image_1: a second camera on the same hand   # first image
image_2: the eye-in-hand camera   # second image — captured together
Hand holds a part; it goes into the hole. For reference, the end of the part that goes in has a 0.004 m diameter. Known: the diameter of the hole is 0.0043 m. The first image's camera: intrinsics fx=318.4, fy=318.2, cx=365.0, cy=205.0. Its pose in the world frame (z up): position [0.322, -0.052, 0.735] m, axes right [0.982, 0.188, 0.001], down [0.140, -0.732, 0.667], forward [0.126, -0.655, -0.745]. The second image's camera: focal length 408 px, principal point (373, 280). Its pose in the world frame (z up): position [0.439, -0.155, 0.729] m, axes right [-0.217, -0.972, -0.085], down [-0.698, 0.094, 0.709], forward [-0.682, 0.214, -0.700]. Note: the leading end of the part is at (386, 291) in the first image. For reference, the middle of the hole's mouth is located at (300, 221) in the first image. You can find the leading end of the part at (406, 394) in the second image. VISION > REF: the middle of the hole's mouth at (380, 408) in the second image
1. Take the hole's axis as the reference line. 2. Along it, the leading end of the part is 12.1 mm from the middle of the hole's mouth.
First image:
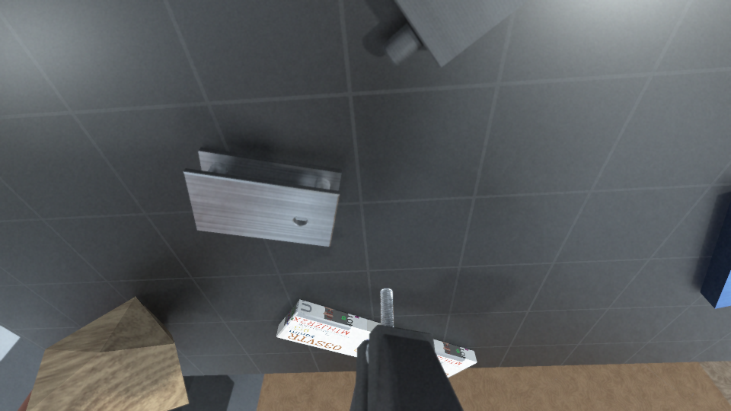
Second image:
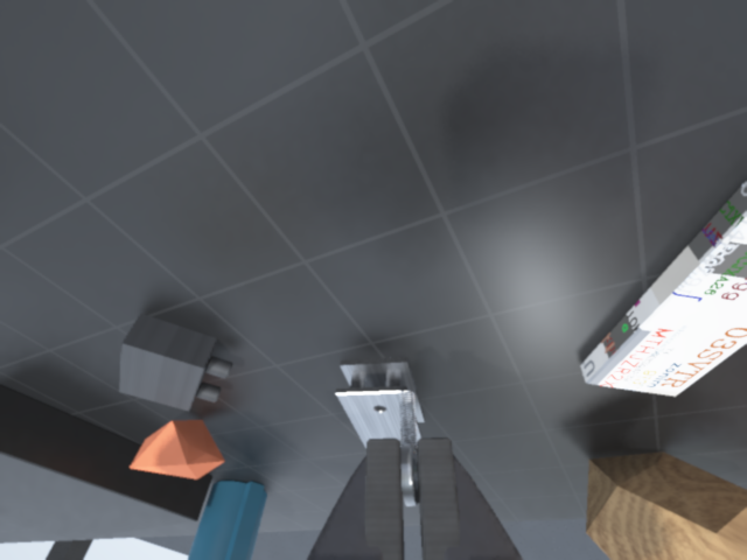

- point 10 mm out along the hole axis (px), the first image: (295, 245)
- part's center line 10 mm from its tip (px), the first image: (387, 320)
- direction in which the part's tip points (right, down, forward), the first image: [0.02, -0.71, 0.70]
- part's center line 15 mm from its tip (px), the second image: (409, 453)
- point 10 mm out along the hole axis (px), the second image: (377, 438)
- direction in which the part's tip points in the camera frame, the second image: [0.02, -0.71, 0.70]
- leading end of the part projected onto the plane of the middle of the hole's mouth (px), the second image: (408, 354)
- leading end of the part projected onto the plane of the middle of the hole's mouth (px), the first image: (384, 261)

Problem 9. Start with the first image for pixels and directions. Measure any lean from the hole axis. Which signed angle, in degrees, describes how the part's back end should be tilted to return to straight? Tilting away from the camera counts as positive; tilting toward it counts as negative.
-3.5°

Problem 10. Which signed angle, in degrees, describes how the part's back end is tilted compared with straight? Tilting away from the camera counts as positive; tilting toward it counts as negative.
+3.5°

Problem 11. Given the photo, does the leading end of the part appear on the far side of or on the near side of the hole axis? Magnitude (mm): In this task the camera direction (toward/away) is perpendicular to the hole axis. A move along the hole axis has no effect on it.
17.5 mm to the far side

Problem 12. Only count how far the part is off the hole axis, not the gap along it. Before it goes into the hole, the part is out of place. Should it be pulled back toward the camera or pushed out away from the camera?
Pulled back

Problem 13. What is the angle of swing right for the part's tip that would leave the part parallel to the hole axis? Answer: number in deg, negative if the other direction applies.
-1.0

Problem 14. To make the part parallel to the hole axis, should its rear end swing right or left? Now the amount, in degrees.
1.0 degrees right
